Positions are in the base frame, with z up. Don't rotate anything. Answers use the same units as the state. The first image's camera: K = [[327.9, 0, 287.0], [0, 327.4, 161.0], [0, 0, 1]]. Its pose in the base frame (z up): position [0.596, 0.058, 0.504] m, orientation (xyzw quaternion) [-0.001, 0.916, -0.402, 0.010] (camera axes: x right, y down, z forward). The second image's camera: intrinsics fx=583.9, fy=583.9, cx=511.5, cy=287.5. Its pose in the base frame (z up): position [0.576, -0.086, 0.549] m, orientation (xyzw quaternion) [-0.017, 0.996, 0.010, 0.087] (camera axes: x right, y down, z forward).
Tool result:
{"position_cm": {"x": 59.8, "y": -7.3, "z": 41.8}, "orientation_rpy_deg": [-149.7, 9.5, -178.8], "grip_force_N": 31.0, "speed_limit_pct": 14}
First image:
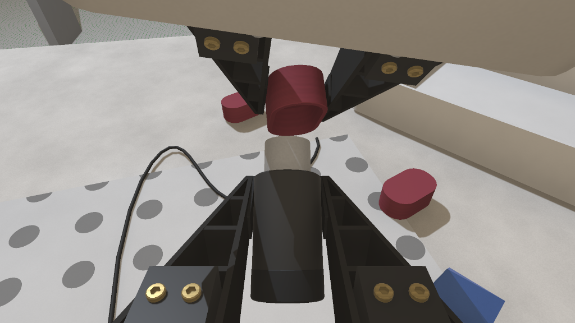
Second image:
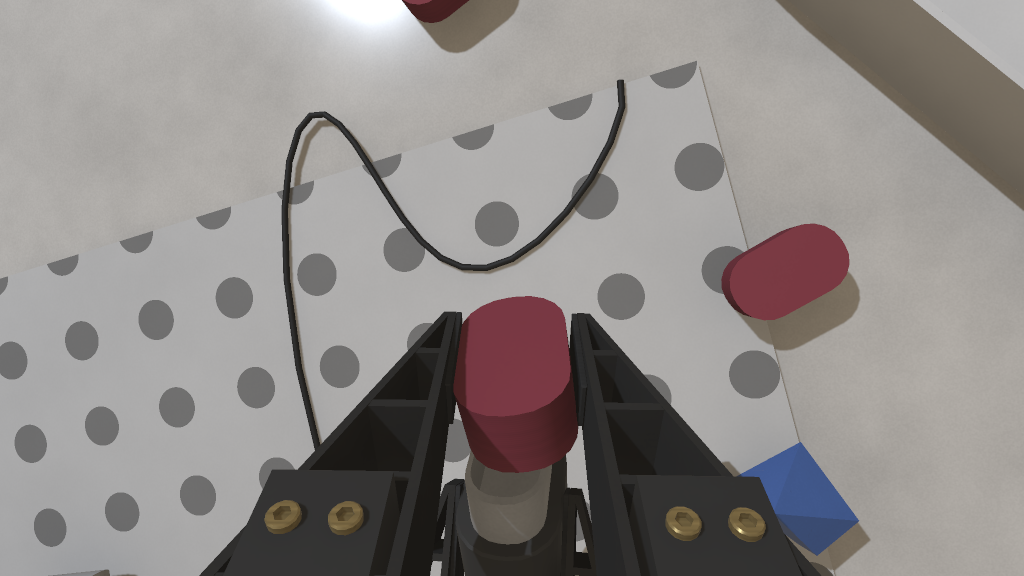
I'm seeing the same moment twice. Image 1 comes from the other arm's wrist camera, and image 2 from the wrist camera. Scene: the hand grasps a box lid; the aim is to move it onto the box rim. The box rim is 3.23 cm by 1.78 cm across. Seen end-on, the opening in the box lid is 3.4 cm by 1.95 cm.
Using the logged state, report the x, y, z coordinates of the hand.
{"x": 59.8, "y": -7.3, "z": 41.8}
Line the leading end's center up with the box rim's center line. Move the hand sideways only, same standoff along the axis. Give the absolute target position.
{"x": 60.2, "y": -7.3, "z": 41.9}
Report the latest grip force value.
31.0 N
